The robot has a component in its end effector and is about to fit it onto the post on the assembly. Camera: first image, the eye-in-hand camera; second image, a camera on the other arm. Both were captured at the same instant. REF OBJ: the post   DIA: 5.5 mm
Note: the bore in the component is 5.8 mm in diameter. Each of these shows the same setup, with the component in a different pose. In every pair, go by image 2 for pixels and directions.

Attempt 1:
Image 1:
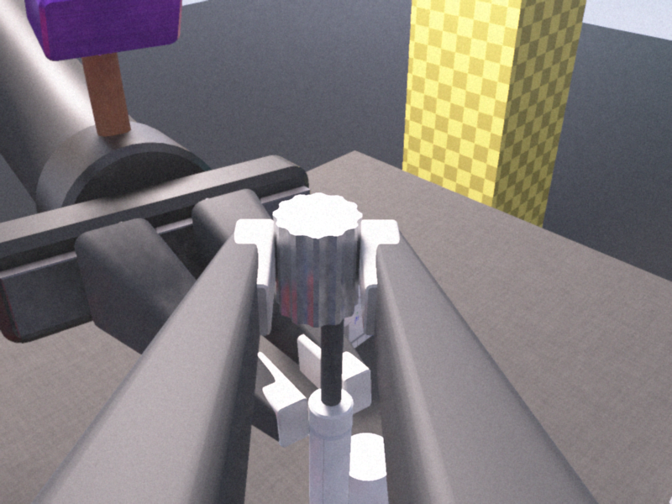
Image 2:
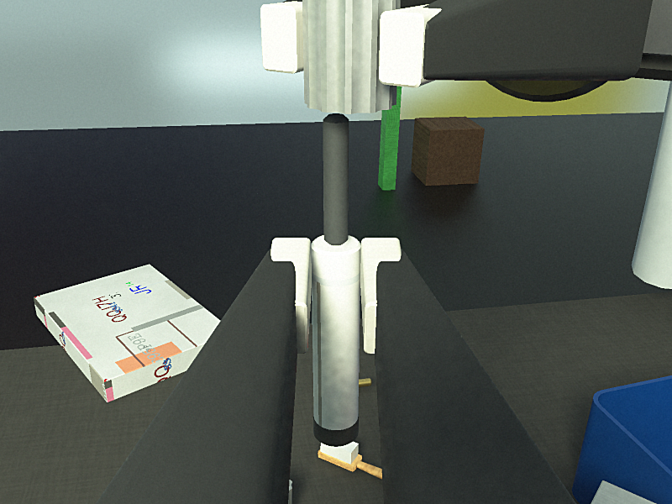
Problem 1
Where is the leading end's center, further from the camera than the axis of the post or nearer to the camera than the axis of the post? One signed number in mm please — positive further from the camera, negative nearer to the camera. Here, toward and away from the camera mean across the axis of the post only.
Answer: -2
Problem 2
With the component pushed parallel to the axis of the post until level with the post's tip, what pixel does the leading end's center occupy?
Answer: (350, 117)
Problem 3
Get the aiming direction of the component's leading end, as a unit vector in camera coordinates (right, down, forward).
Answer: [0.00, 0.91, 0.42]

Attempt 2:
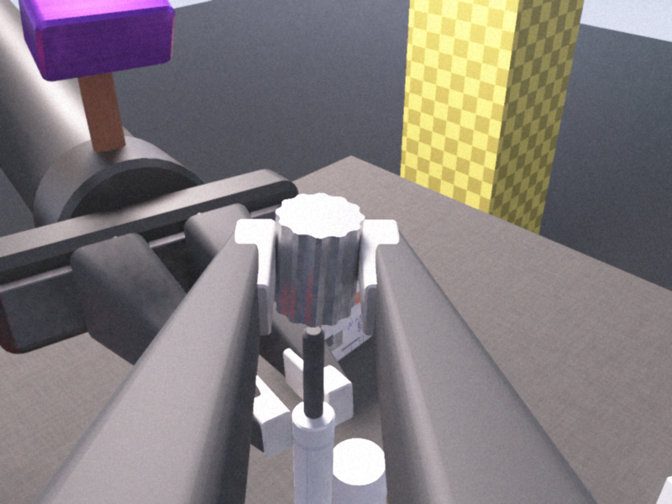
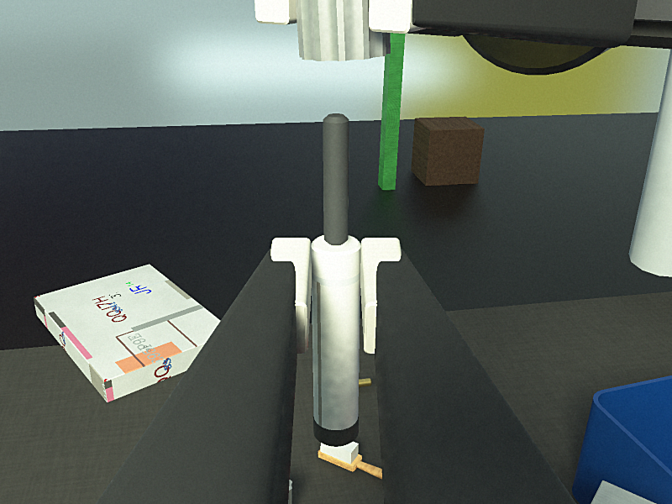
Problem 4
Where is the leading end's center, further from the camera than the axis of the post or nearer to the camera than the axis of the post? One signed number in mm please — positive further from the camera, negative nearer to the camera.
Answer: 3
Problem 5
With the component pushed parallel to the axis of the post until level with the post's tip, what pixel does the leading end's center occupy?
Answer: (344, 111)
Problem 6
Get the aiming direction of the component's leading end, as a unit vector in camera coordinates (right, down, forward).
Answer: [0.05, 0.92, 0.39]

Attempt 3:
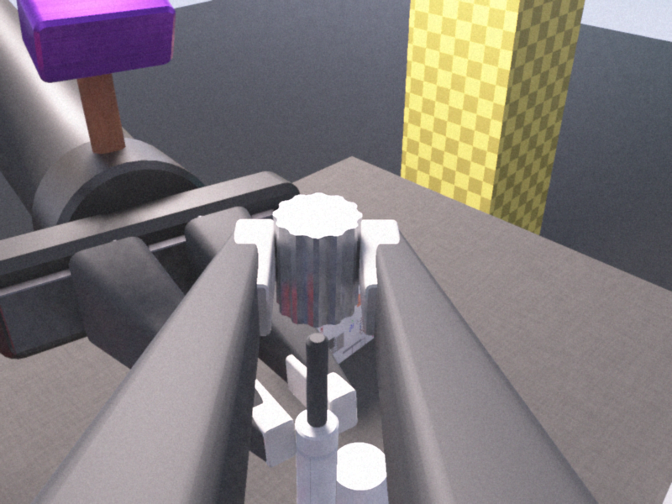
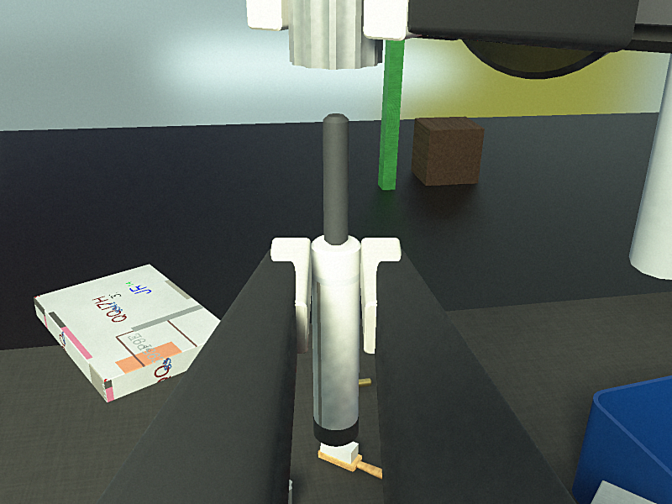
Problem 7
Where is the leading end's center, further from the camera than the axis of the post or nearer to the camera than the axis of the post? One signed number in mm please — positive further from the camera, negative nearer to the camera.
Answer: 0
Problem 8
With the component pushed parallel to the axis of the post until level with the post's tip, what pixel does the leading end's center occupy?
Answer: (335, 115)
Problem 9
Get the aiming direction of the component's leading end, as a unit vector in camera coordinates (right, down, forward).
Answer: [0.00, 0.91, 0.42]

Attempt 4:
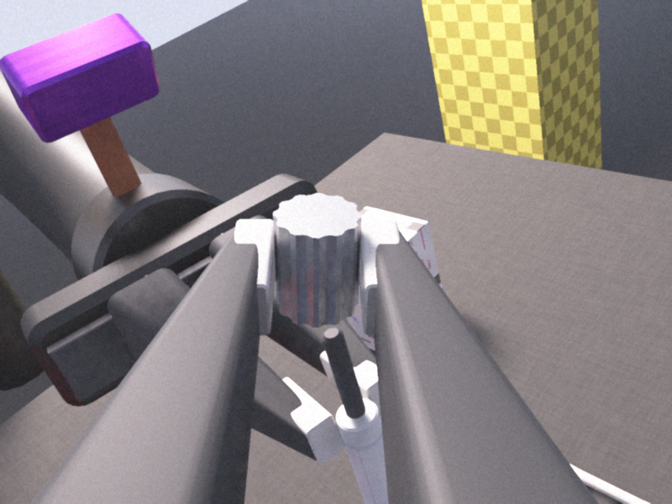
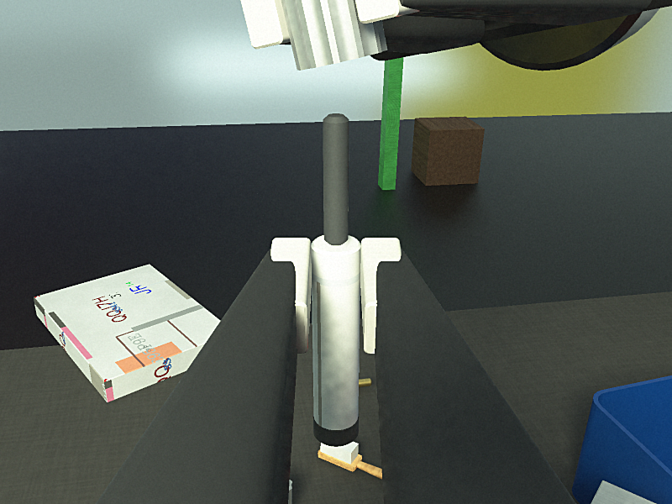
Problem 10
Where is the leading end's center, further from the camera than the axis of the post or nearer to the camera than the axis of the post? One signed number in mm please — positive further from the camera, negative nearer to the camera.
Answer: 1
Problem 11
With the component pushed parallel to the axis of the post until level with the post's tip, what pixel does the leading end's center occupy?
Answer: (341, 114)
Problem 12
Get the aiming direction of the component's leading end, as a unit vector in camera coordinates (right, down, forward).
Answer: [0.21, 0.93, 0.30]

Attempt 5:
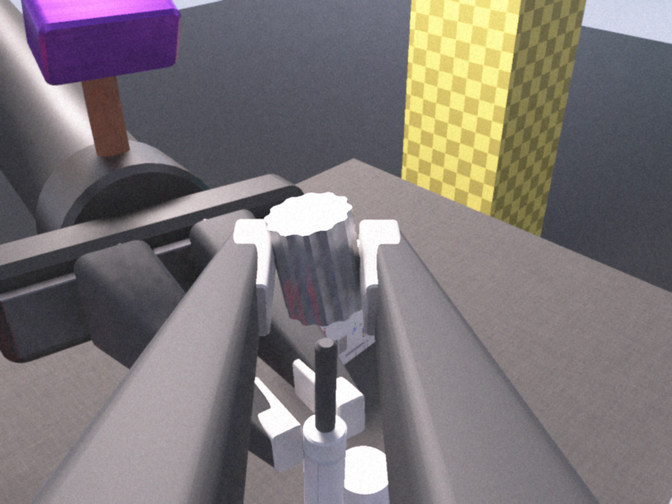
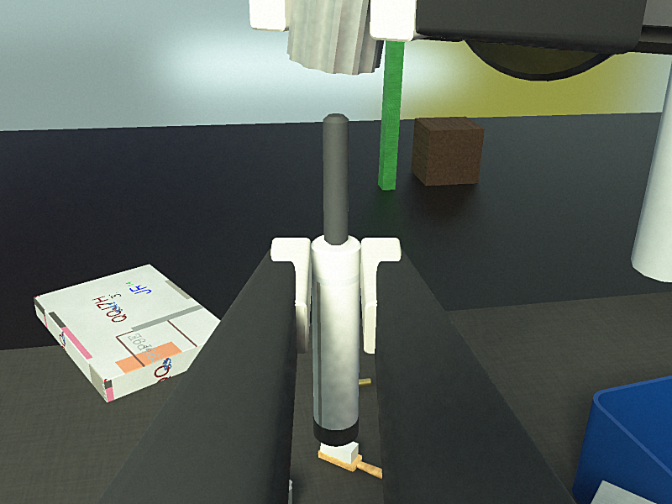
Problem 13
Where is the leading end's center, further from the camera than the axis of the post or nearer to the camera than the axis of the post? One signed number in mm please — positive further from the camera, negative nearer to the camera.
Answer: -1
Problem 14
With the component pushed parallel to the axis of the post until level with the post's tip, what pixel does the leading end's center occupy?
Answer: (333, 116)
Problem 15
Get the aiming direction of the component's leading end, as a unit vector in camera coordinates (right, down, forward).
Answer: [-0.13, 0.84, 0.53]
